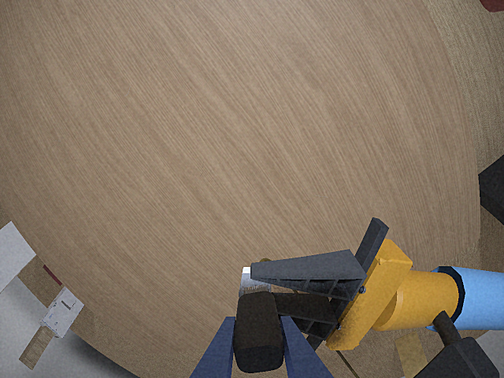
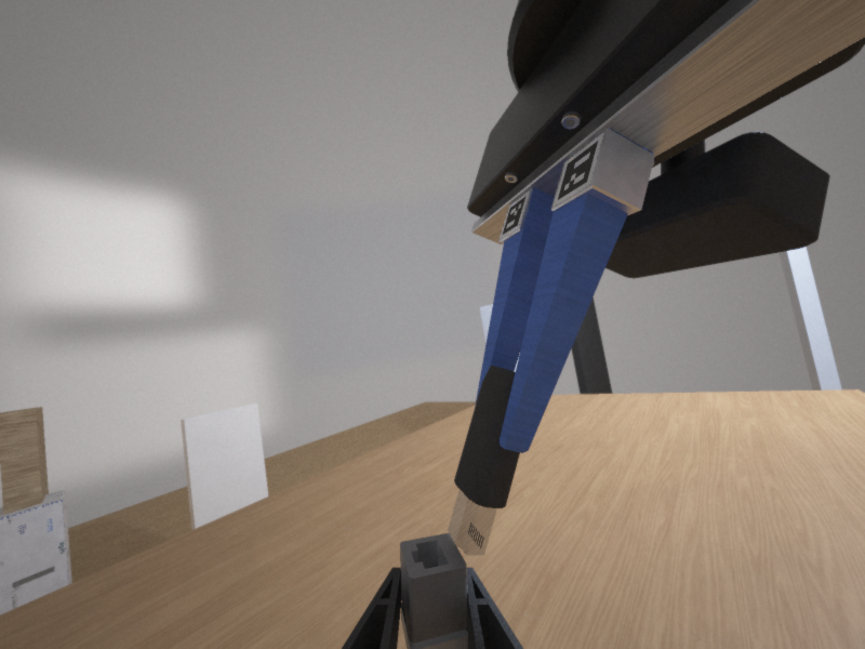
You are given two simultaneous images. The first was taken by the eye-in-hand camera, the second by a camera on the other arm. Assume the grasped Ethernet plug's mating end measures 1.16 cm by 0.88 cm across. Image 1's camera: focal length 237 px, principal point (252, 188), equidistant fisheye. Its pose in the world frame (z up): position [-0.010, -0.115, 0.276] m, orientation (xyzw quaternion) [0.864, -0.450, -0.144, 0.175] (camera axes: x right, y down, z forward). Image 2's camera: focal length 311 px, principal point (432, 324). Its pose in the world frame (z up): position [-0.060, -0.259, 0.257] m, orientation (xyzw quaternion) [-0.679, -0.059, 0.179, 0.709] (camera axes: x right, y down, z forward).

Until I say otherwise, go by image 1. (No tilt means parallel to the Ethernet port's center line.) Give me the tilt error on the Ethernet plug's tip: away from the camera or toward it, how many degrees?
Away from the camera, 18°

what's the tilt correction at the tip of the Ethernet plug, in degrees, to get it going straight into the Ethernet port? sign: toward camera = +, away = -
+18°

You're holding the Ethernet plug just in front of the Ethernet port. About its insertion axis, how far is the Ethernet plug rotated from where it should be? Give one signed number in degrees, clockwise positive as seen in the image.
-10°

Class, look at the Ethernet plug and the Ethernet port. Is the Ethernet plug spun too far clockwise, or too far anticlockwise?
anticlockwise

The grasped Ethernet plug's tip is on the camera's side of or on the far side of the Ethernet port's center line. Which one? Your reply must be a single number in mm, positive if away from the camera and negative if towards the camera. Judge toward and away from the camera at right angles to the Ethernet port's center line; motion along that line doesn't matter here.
-10.6

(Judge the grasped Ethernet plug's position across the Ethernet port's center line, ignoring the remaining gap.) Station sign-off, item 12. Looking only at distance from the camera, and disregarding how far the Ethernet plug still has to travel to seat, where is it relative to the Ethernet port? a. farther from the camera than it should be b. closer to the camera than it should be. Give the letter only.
b

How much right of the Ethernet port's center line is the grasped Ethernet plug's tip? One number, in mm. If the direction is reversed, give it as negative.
0.2

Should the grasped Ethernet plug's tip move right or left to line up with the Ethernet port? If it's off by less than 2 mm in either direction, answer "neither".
neither

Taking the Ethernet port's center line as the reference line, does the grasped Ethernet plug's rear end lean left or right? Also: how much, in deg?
3° right

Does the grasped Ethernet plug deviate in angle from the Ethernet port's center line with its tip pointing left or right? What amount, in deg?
3° left
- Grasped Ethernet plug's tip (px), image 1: (256, 291)
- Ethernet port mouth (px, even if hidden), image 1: (254, 302)
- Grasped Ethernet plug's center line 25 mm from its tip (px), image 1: (257, 315)
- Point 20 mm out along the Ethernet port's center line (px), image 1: (251, 330)
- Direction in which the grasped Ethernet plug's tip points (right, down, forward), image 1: [0.00, 0.00, 1.00]
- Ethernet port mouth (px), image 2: (431, 553)
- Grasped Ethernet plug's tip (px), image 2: (465, 542)
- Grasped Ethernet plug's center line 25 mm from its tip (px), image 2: (487, 462)
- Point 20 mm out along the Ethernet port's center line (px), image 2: (429, 484)
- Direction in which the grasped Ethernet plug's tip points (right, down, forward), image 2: [-0.29, 0.95, -0.09]
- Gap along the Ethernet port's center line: 1.8 mm
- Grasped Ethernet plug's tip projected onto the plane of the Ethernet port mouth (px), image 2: (465, 548)
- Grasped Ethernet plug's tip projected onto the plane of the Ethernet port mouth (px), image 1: (256, 288)
